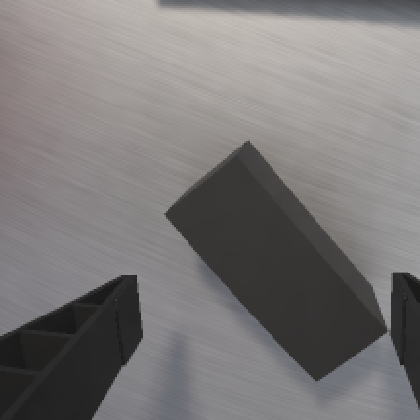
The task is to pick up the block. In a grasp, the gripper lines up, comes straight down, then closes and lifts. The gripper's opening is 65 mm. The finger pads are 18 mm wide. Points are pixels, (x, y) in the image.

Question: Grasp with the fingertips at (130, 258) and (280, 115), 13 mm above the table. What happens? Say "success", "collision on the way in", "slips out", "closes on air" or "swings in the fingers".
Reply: success
